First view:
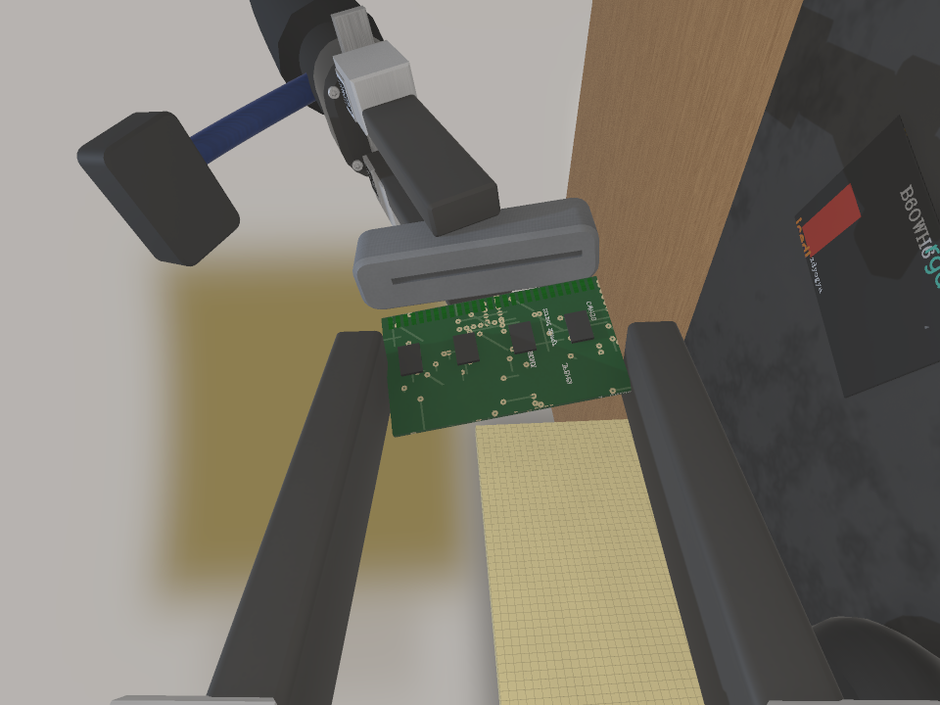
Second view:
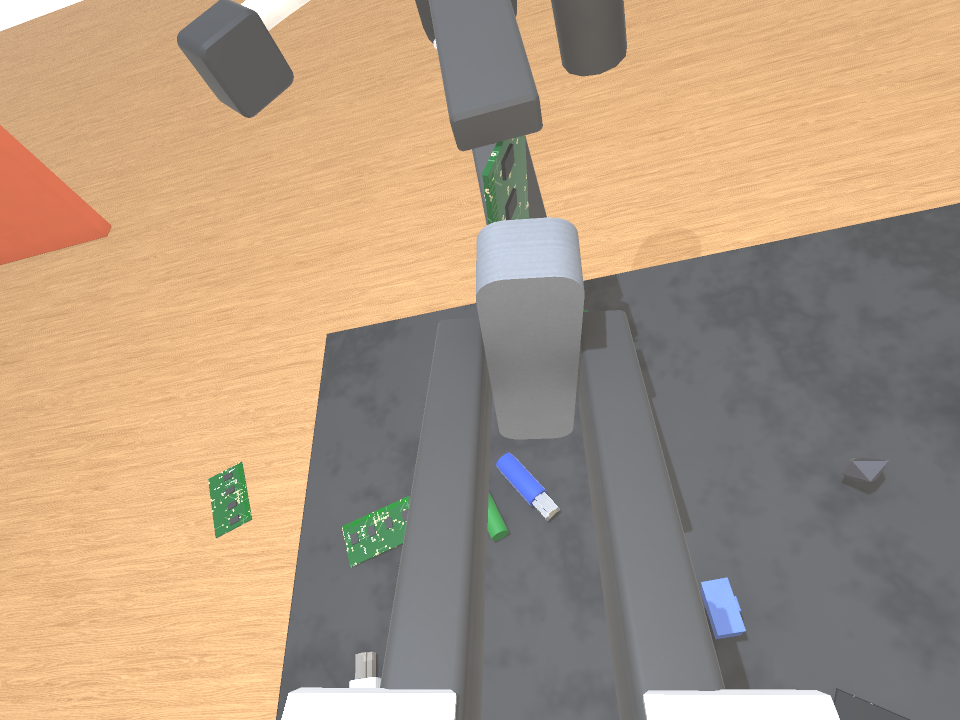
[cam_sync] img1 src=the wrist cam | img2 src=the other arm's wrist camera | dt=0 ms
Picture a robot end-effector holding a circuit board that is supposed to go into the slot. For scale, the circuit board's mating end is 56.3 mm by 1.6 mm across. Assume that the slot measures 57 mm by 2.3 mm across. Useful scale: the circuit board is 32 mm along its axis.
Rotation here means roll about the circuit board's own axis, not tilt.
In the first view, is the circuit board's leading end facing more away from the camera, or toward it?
Away
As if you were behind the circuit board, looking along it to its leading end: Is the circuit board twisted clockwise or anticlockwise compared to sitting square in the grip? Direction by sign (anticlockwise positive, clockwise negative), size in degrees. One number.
3
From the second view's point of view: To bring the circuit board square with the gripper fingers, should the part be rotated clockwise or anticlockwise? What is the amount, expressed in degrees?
3° anticlockwise
